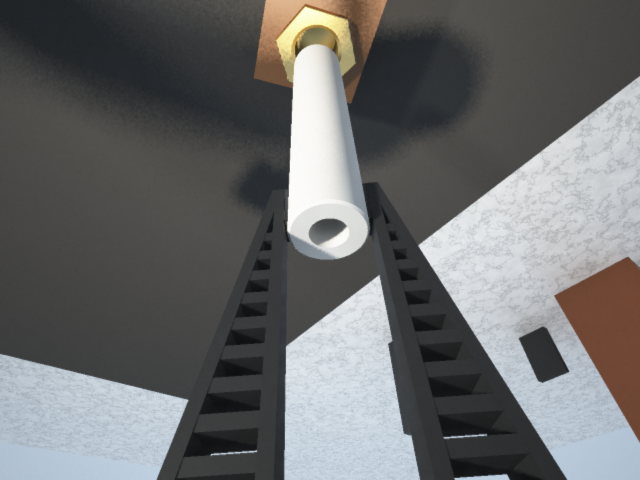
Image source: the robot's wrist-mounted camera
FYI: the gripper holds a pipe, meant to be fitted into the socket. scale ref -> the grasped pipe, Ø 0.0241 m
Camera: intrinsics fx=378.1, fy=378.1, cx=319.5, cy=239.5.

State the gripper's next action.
It's lined up and straight, so guide it straight in.
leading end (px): (316, 69)
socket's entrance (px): (316, 52)
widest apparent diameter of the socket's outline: 46 px
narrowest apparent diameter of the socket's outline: 44 px
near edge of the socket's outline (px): (315, 28)
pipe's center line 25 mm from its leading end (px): (318, 88)
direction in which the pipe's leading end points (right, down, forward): [-0.03, -0.70, 0.71]
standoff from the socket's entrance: 0.0249 m
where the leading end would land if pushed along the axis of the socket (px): (316, 52)
